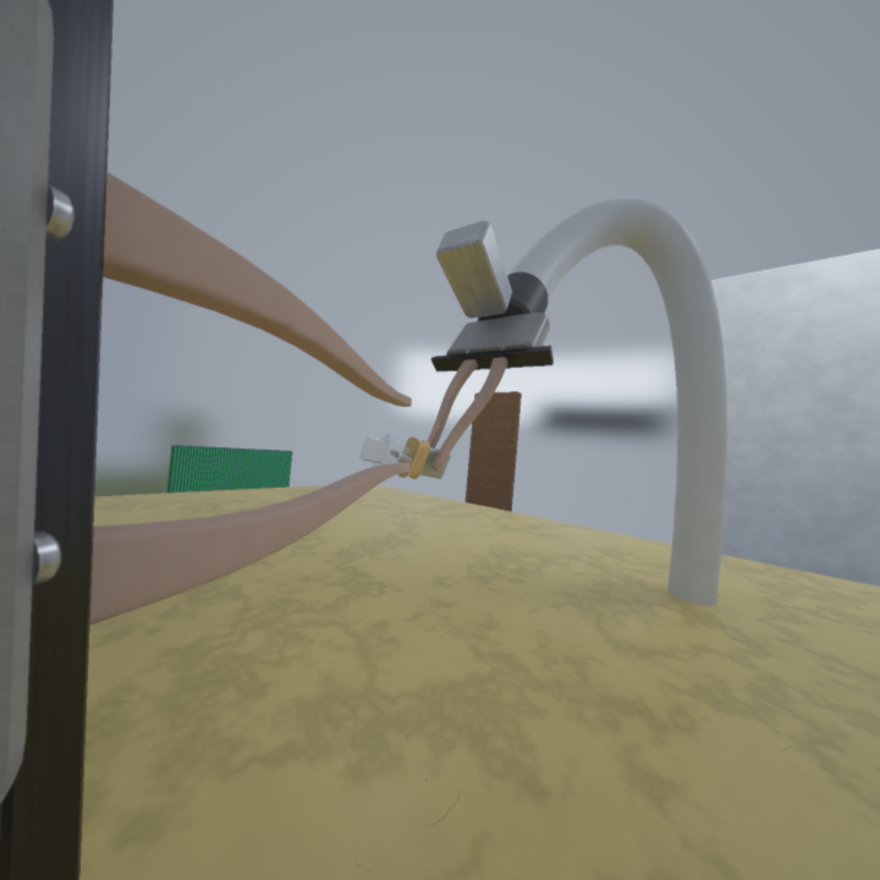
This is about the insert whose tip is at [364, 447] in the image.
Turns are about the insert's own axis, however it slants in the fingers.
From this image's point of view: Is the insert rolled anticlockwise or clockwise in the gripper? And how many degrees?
15° clockwise

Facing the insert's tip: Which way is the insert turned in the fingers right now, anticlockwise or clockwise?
clockwise

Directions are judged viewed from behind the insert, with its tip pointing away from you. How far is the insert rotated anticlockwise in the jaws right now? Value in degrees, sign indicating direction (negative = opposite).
15
